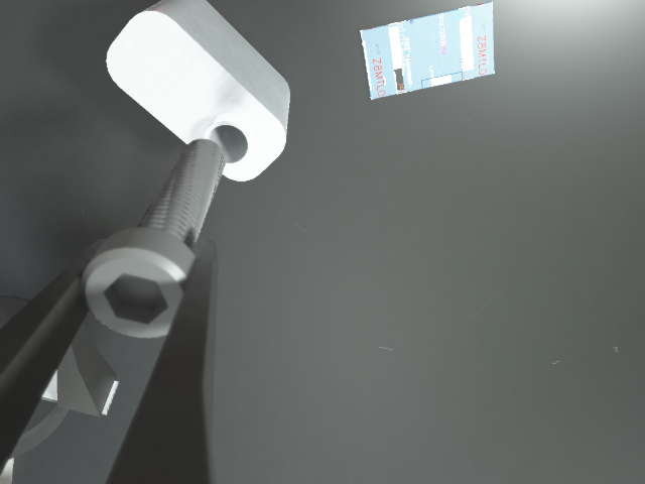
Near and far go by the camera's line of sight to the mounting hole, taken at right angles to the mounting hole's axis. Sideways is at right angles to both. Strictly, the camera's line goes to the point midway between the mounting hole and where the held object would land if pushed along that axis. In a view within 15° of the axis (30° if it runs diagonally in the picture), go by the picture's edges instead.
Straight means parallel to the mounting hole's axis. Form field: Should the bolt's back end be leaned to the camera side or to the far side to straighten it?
The back end should be leaned 2° to the far side.
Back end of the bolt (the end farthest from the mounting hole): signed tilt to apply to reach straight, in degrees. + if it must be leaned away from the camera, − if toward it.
2°
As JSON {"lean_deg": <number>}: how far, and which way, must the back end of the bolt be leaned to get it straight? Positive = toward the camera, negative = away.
{"lean_deg": -2}
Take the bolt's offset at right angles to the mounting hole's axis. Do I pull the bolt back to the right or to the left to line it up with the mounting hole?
right
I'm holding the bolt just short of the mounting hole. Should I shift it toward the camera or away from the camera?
I should shift it away from the camera.
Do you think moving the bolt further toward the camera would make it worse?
Yes
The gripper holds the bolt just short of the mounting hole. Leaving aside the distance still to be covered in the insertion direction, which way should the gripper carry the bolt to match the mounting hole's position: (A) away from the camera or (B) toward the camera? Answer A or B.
A
